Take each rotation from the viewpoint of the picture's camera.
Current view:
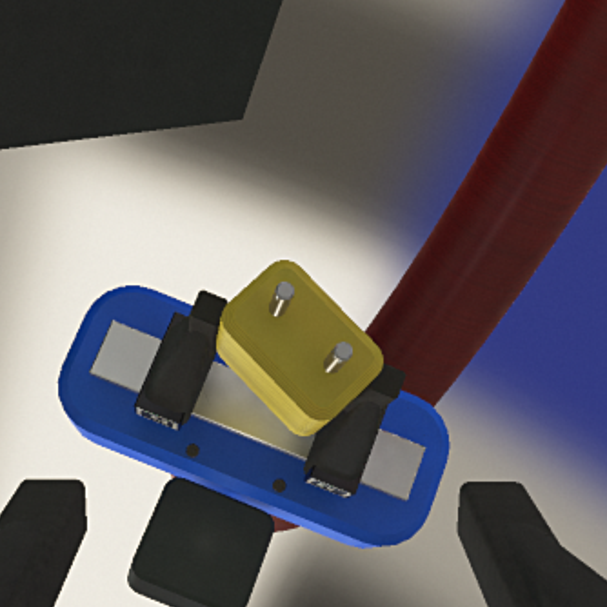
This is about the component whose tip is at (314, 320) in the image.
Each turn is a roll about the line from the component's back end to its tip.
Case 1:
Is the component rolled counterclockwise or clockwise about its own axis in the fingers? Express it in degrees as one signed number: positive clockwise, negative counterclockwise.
+24.5
